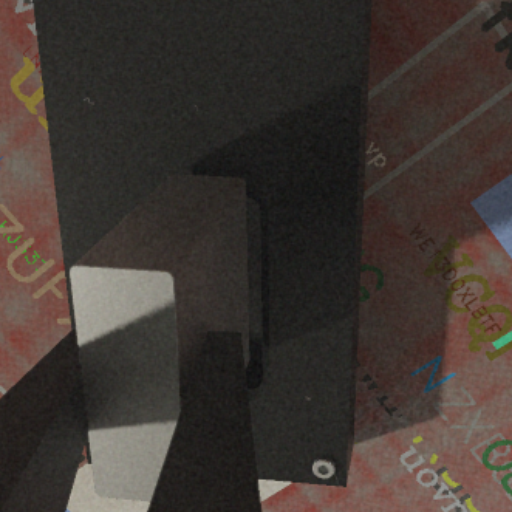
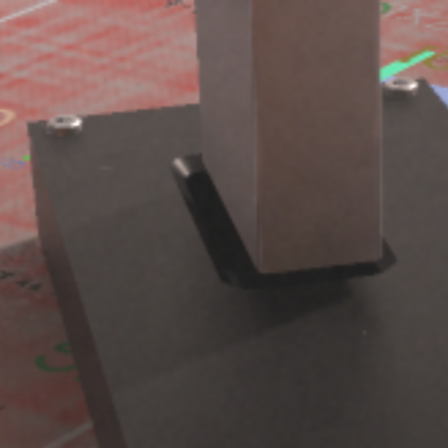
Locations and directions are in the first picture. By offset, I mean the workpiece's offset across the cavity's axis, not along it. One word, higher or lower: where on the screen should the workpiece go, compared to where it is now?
lower
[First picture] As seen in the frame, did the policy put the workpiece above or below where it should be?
Above
